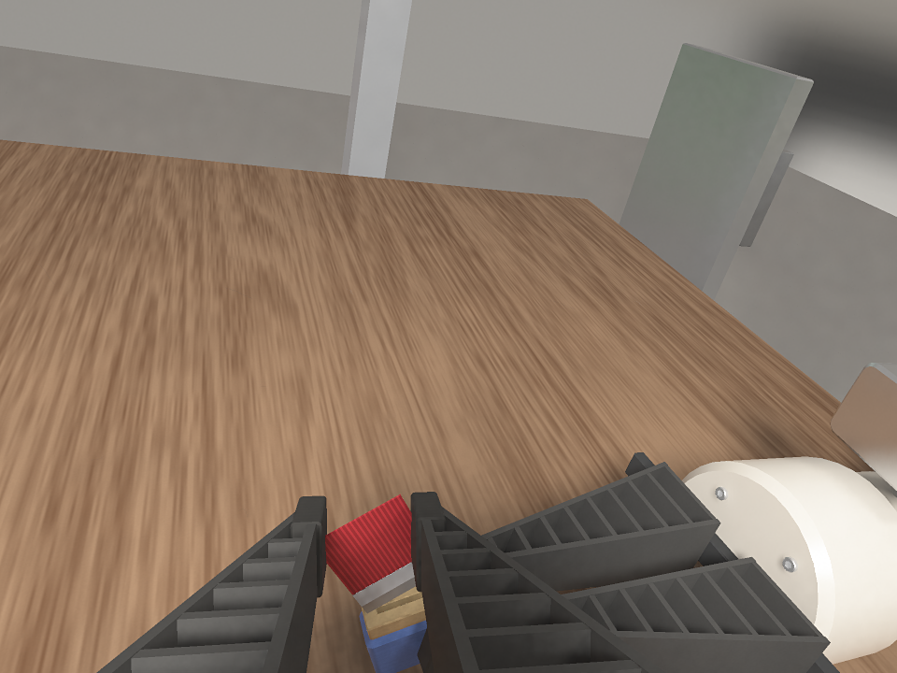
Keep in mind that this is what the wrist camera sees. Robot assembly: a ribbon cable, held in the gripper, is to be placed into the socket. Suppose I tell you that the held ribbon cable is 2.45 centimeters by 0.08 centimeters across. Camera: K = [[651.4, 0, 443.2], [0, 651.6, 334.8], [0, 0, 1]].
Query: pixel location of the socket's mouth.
(419, 594)
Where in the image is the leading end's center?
(406, 590)
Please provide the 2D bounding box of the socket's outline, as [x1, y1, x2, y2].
[376, 577, 462, 613]
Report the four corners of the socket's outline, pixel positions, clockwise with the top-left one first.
(376, 607), (460, 577), (462, 582), (377, 613)
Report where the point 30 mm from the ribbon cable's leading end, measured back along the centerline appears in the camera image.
(363, 529)
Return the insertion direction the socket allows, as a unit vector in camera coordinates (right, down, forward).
[0.12, 0.81, 0.57]
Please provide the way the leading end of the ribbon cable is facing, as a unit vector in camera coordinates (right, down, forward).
[0.32, 0.73, 0.60]
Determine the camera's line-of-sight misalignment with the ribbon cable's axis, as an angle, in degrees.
36°
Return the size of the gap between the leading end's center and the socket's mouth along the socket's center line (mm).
5.7 mm
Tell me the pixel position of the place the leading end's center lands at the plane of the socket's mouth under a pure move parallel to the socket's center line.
(409, 602)
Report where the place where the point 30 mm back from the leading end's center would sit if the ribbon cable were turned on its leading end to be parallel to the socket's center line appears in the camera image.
(387, 519)
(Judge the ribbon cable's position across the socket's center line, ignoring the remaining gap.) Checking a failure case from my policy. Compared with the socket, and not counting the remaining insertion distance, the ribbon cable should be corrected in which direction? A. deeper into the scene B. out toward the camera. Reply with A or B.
A
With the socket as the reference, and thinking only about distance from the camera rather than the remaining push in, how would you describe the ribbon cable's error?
Closer to the camera than the target
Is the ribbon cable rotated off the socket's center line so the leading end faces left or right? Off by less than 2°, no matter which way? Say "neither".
Right
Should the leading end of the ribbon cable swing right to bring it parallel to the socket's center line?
No
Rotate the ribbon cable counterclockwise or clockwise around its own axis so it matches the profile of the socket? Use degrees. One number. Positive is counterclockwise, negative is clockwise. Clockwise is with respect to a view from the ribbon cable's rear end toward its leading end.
-3
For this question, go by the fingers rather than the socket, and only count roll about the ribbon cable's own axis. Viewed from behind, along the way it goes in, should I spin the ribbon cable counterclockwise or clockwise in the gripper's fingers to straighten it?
clockwise
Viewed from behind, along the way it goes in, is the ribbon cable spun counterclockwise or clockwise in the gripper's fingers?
counterclockwise
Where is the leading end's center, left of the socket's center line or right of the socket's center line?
Left
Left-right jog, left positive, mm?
-3.3 mm
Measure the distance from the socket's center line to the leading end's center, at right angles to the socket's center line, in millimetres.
3.6 mm
